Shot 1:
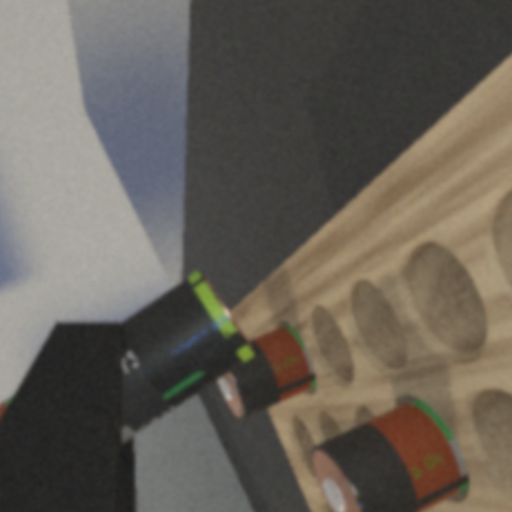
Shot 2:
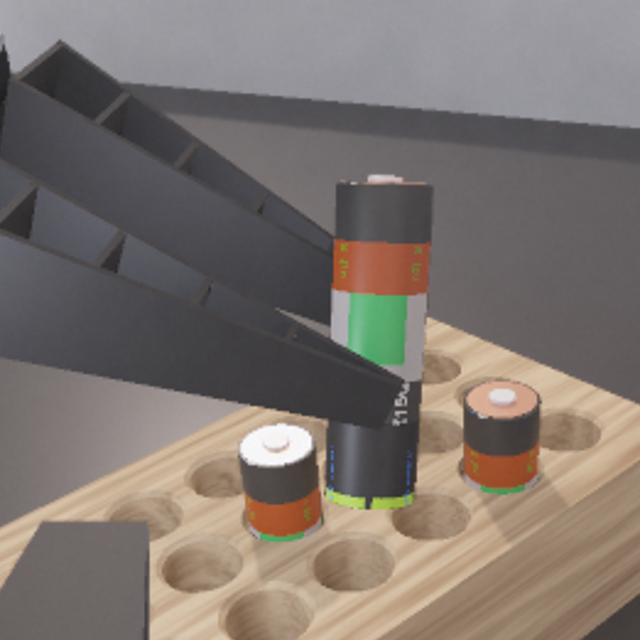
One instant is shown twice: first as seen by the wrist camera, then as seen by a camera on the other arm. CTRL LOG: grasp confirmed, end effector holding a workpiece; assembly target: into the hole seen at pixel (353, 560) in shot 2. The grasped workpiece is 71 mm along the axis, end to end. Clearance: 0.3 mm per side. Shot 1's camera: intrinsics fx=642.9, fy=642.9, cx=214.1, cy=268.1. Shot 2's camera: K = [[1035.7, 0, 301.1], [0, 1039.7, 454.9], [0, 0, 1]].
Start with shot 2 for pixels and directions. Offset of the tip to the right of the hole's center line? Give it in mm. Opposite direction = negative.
5
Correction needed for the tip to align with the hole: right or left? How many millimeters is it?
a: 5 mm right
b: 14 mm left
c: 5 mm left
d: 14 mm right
c
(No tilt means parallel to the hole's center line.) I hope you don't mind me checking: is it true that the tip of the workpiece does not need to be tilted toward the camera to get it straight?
Yes
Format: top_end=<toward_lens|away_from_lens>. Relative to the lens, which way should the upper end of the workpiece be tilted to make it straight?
top_end=toward_lens
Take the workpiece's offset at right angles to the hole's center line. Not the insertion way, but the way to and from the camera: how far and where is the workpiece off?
15 mm too close to the camera
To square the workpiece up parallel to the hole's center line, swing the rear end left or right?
Left
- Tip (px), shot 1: [228, 311]
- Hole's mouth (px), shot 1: [372, 326]
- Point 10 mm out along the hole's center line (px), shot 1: [334, 343]
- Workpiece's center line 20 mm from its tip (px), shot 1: [147, 365]
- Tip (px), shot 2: [369, 497]
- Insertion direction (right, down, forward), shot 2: [0.09, 0.83, 0.56]
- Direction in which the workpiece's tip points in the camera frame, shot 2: [-0.03, 0.97, 0.25]
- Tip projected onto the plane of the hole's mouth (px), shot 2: [376, 597]
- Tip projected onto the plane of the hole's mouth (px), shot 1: [354, 261]
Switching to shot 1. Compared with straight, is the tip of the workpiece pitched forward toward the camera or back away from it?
The tip is pitched forward toward the camera.
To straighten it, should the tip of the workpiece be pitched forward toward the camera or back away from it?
The tip should be pitched back away from the camera.
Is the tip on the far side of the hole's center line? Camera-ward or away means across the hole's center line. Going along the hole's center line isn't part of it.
No
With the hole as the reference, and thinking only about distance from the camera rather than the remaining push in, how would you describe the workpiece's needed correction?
Further from the camera
